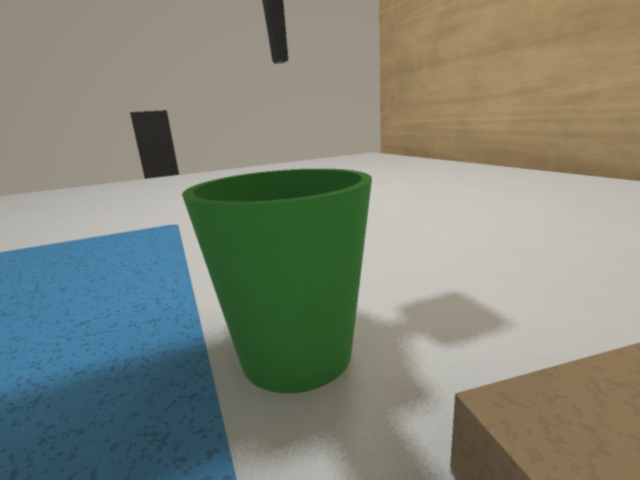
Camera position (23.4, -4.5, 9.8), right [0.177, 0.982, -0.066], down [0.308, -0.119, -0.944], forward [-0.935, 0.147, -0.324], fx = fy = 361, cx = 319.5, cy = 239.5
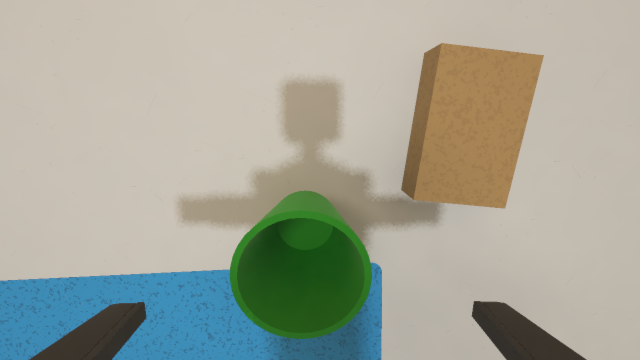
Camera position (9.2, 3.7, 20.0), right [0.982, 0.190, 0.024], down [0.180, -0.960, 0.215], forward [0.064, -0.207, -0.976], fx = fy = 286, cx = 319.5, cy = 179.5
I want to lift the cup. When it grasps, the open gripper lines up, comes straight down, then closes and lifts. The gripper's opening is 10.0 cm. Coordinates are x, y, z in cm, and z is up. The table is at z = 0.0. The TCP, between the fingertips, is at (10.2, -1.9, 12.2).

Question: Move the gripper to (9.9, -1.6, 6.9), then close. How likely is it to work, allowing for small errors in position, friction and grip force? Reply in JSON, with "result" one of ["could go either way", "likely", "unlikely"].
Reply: {"result": "unlikely"}

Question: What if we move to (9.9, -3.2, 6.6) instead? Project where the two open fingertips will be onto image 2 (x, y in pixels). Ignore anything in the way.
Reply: (204, 256) and (400, 256)

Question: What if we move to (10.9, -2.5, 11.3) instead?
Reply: (182, 310) and (471, 308)
